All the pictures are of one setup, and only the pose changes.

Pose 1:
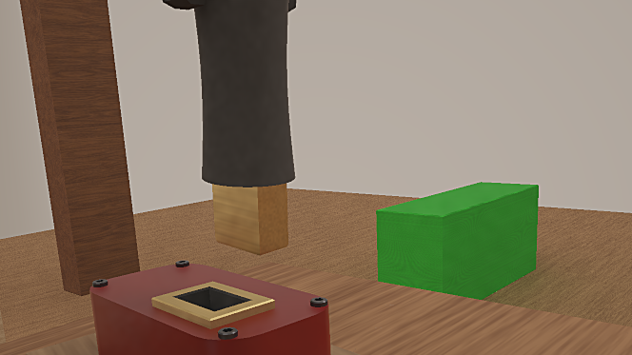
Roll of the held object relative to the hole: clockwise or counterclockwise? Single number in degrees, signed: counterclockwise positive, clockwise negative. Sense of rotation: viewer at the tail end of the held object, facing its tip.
3.4

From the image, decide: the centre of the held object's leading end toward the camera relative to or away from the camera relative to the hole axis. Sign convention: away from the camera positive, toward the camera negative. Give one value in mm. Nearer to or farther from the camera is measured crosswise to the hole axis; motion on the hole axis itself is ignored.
8.0

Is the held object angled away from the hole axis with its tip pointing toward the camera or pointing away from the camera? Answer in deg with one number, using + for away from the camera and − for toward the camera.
5.3

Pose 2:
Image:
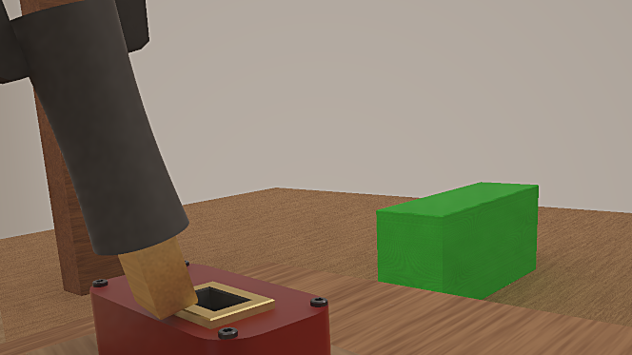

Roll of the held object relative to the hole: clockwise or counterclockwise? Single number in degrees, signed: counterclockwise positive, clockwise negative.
-10.1

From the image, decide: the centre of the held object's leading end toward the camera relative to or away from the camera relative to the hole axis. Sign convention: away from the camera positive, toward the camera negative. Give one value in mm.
-4.7

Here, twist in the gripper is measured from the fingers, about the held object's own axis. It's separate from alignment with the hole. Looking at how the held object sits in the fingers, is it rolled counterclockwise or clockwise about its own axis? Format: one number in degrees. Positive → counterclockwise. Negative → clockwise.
-10.1

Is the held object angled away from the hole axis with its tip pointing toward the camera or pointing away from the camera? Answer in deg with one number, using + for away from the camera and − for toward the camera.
3.9

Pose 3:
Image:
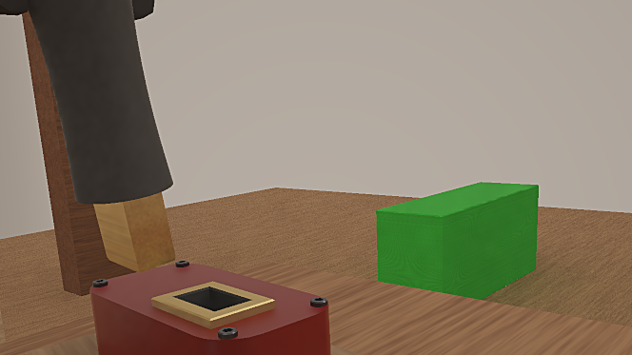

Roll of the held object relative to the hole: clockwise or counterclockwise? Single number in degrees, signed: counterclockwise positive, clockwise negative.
-1.9

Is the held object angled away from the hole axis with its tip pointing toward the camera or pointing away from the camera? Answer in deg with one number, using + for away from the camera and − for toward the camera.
5.0
